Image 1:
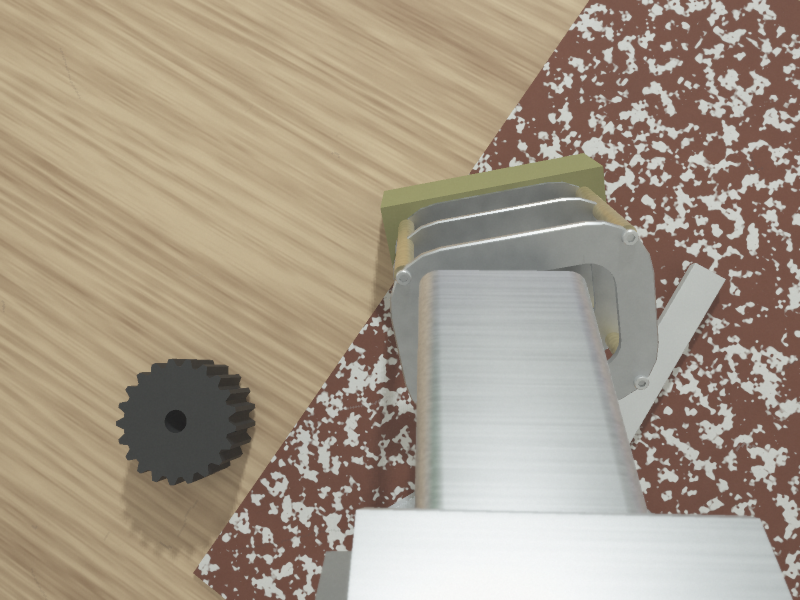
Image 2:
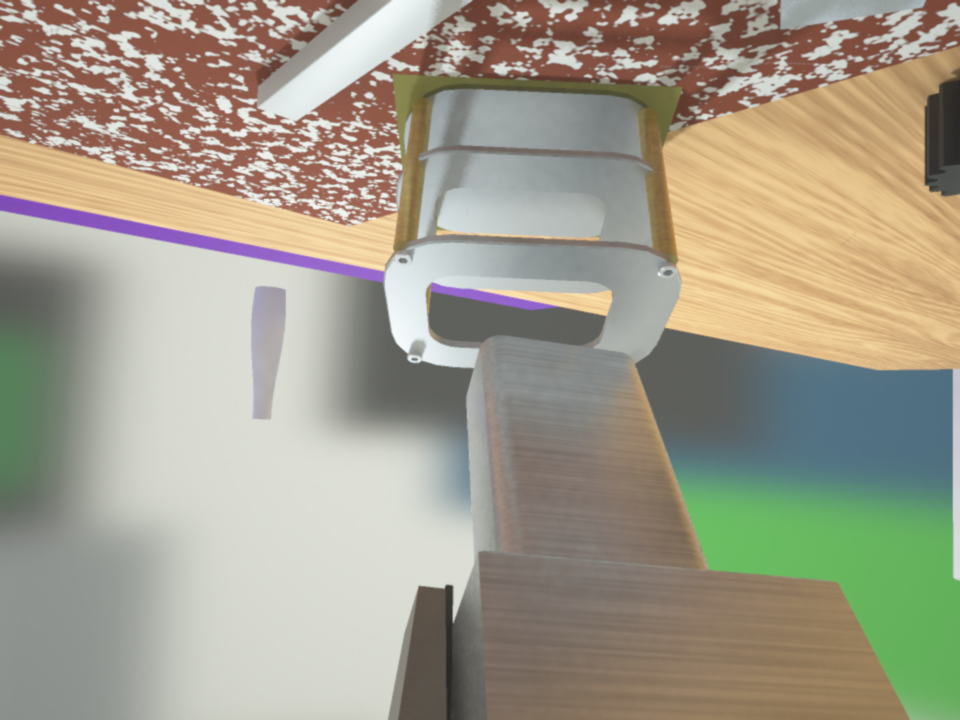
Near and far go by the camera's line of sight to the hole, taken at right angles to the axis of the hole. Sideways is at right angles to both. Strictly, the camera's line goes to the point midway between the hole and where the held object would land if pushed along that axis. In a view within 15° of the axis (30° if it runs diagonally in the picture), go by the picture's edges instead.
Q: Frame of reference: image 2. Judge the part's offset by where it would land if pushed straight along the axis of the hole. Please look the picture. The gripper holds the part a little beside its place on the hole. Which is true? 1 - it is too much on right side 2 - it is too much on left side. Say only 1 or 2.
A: 1

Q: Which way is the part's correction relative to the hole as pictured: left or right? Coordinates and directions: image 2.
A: Left

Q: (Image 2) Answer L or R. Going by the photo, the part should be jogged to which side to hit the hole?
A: L

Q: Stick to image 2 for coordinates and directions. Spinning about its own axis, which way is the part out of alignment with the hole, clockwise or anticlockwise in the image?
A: It's out clockwise.

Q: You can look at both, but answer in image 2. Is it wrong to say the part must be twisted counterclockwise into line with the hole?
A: No

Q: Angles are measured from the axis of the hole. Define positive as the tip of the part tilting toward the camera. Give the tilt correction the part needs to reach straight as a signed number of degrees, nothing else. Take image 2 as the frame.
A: 20

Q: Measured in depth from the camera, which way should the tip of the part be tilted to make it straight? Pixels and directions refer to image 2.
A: Toward the camera

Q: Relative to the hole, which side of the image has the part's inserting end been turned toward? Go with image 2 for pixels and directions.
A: Left

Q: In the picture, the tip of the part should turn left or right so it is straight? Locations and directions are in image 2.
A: right

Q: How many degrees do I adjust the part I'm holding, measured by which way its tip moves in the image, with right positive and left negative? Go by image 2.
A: 6°

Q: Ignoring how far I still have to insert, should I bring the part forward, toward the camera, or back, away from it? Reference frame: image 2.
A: I should bring it forward.

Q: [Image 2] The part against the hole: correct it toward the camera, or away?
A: toward the camera
